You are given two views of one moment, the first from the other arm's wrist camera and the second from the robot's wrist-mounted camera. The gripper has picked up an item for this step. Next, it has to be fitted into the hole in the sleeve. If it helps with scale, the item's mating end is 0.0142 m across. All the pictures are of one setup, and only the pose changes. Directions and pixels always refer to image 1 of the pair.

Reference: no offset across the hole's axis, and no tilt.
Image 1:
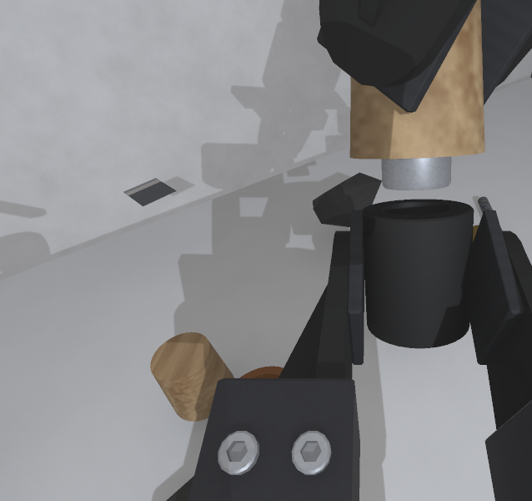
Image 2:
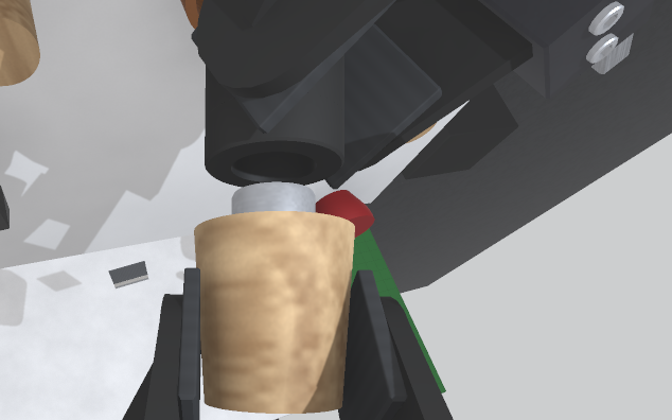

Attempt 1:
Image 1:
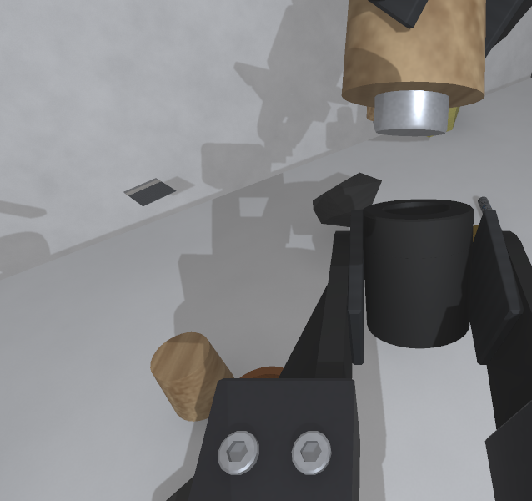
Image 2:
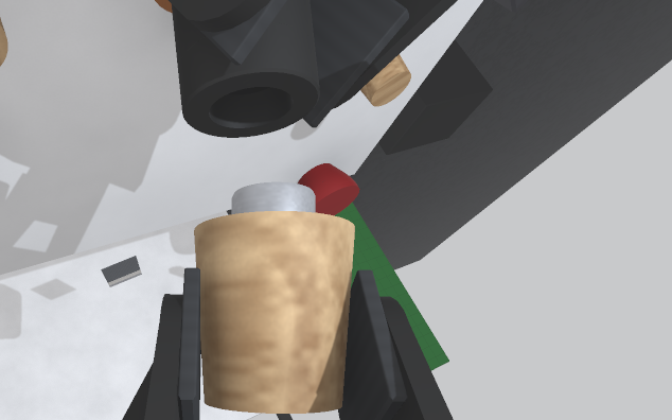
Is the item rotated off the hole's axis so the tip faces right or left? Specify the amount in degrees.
left, 3°
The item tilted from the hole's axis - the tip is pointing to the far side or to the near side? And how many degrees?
near side, 5°
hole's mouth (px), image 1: (416, 207)
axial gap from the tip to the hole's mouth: 15.2 mm

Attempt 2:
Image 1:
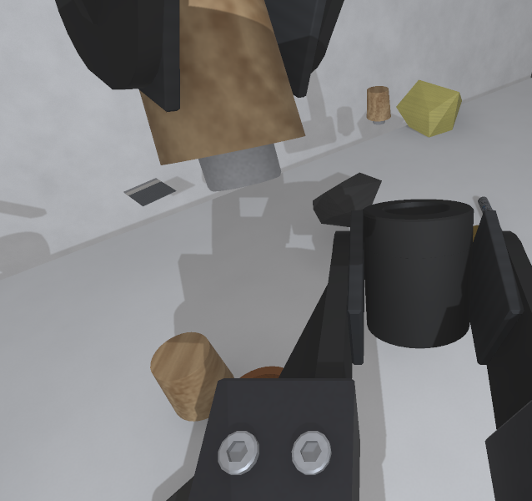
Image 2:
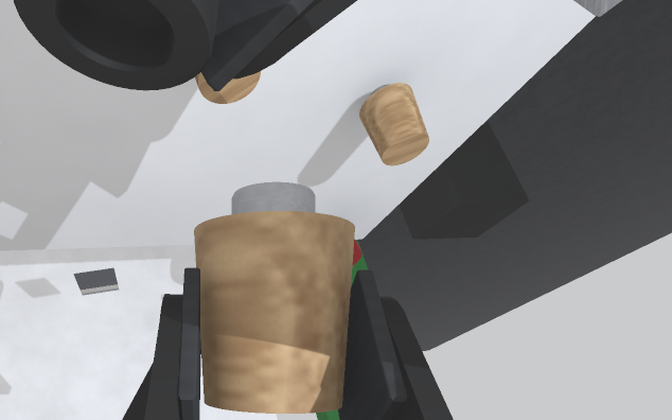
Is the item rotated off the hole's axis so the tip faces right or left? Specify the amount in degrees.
right, 8°
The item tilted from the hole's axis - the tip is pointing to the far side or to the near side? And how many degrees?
far side, 2°
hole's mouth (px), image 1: (416, 207)
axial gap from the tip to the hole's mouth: 7.3 mm
